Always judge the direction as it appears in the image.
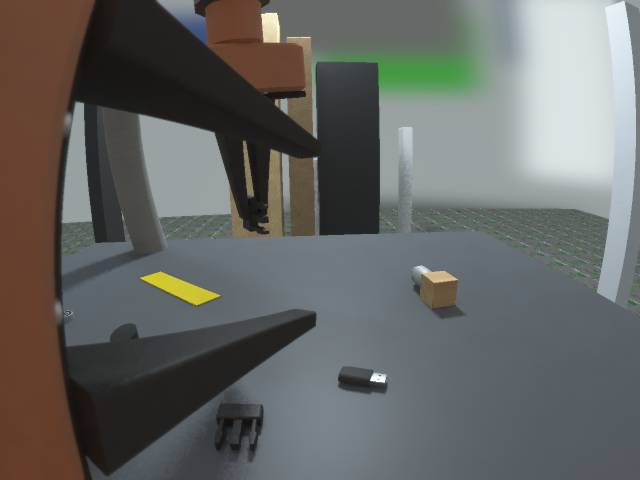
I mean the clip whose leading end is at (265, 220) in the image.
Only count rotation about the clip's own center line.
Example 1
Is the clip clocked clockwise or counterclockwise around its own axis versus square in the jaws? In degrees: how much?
Clockwise, 6°

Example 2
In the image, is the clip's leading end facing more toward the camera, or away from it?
Toward
